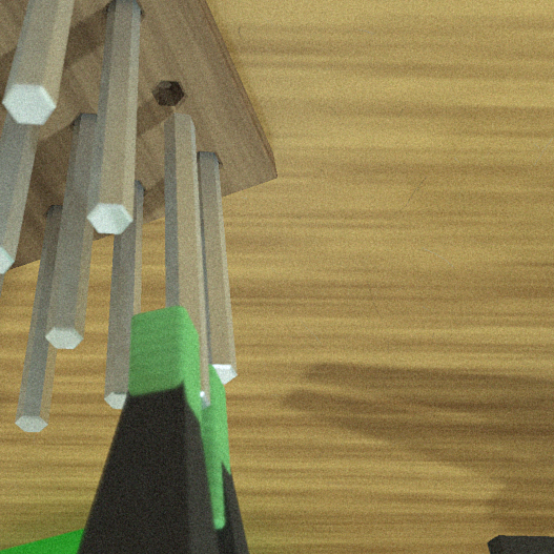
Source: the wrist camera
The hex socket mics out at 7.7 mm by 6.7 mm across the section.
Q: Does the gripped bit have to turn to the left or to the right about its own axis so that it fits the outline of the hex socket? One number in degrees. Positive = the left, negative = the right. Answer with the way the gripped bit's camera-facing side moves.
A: 6
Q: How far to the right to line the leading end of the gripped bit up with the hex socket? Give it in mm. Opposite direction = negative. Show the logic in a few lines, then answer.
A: Tip at [179, 123], hex socket at [168, 95]
Gap along the axis ≈ 10.8 mm
Pushed straight in, it lands at [178, 96]
Its miss has a component of 10.5 px to the right
Scale that way ≈ 4.3 px/mm
Offset = 10.5 / 4.3 = 2.4 mm
So: -2.4
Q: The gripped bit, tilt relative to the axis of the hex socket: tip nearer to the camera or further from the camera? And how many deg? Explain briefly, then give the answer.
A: If it were straight, the gripped bit would be seen about 36° from end-on
It's seen about 36° from end-on
Its back end leans 36 - 36 = 0°
So: 0 deg
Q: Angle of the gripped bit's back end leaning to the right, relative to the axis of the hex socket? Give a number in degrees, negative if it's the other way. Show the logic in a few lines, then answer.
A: Tip at [179, 123]
50 mm back along its center line: [185, 293]
If it were straight, that would be at [185, 293]
The difference has a component of 0.0 px to the left
At about 5.73 px/mm, that's 0.0 / 5.73 = 0.0 mm
Its back end leans asin(0.0 / 50) = 0° that way
So: 0
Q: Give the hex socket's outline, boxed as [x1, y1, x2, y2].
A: [152, 82, 183, 108]
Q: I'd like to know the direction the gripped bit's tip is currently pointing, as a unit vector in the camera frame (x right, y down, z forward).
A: [0.00, -0.73, 0.69]
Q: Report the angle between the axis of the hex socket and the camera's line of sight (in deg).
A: 33
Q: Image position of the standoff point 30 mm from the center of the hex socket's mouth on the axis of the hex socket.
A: [169, 178]
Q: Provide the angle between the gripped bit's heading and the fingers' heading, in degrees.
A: 0
